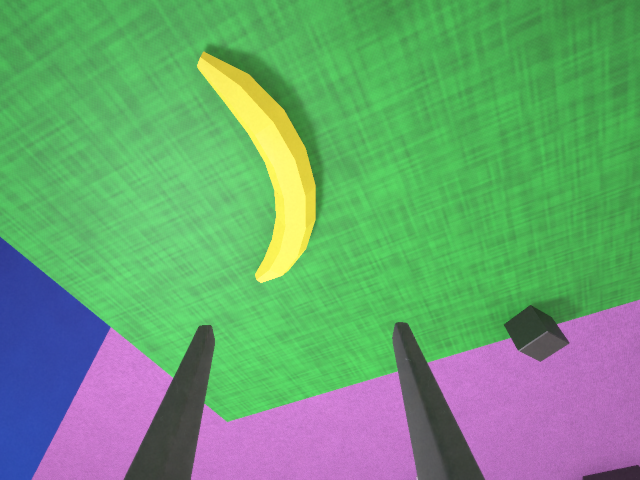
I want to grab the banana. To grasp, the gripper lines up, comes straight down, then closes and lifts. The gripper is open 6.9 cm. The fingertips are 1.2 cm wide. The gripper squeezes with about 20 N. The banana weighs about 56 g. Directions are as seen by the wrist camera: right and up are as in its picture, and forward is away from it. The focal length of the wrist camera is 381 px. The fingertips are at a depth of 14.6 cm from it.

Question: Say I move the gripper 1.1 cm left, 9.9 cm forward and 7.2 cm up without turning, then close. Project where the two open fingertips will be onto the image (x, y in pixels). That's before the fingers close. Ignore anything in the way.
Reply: (239, 182) and (346, 183)

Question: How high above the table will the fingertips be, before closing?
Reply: 0.5 cm

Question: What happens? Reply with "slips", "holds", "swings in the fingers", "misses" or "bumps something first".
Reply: holds

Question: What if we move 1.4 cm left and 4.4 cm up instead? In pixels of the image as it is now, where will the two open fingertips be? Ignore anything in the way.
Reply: (176, 217) and (356, 217)

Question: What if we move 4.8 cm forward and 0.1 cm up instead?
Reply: (240, 307) and (375, 305)

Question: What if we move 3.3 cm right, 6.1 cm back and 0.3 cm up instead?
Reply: (285, 387) and (590, 380)

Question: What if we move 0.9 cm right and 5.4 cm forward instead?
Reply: (260, 308) and (391, 306)

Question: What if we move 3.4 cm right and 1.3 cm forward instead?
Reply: (304, 325) and (467, 323)

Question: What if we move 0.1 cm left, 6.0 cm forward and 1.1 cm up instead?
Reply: (243, 285) and (370, 283)

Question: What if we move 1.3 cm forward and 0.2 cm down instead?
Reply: (222, 329) and (387, 327)

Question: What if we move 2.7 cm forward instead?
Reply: (230, 318) and (382, 316)
